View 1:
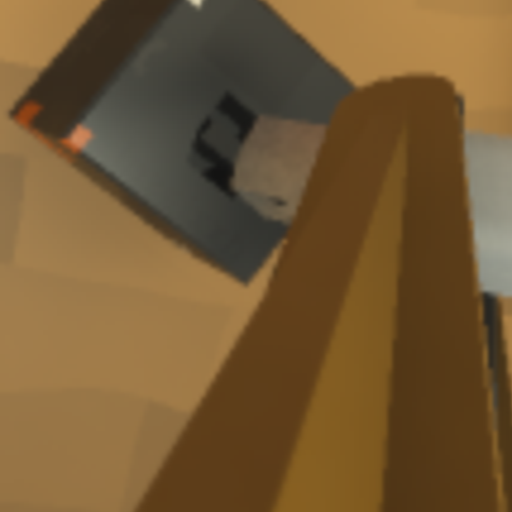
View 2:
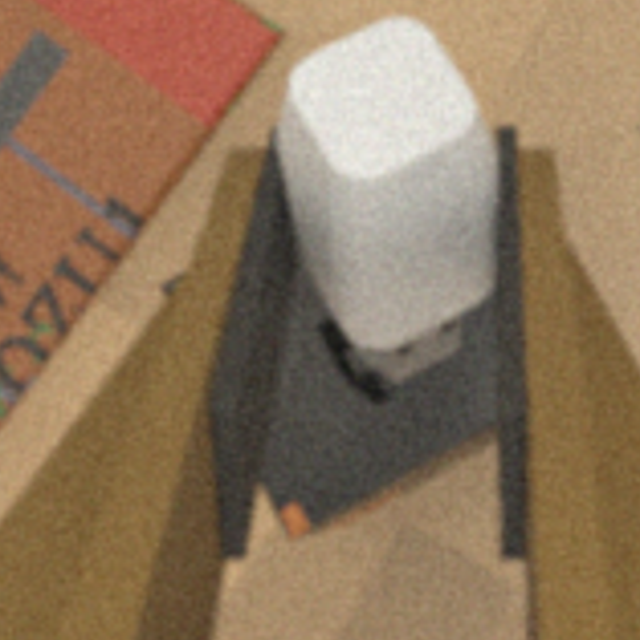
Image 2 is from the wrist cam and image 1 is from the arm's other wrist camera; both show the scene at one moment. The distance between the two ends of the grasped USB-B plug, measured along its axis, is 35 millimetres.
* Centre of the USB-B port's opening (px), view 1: (234, 149)
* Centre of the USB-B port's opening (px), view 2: (385, 343)
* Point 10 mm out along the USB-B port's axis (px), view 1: (276, 164)
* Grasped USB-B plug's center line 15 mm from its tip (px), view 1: (383, 192)
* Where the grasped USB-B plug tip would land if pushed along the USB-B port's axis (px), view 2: (412, 329)
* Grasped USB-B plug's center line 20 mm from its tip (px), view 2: (393, 211)
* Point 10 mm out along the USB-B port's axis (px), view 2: (355, 338)
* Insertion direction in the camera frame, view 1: [-0.53, -0.13, 0.84]
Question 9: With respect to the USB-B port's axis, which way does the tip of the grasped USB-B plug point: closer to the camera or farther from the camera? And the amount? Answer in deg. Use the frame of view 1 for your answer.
20 degrees closer
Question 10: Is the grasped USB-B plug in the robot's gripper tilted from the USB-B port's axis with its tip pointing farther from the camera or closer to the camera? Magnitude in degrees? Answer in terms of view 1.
20 degrees closer
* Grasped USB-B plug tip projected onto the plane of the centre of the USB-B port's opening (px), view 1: (251, 164)
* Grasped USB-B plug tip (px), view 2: (404, 327)
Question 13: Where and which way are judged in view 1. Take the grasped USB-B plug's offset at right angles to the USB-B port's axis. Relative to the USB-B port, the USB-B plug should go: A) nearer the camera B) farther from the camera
A
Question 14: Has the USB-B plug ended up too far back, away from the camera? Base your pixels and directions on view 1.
Yes
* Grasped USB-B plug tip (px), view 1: (263, 169)
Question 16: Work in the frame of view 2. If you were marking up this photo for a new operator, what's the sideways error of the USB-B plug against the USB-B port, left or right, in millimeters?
Right, 2 mm
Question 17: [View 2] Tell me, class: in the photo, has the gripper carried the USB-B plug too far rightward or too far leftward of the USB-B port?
It has carried it too far rightward.
